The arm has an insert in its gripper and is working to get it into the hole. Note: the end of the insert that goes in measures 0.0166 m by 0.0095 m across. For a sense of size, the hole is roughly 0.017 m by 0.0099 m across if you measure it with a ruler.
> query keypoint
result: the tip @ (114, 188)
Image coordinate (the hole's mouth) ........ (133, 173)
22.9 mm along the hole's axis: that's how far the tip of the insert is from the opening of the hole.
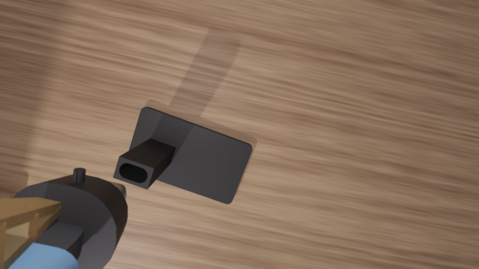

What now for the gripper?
Turn the insert 7° clockwise, as seen from its tail end. Then slide it straight in.
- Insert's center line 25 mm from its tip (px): (83, 213)
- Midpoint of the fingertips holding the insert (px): (44, 251)
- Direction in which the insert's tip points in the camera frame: [0.00, -0.19, 0.98]
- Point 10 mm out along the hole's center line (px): (125, 179)
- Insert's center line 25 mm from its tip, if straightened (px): (83, 213)
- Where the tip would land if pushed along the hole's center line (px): (133, 173)
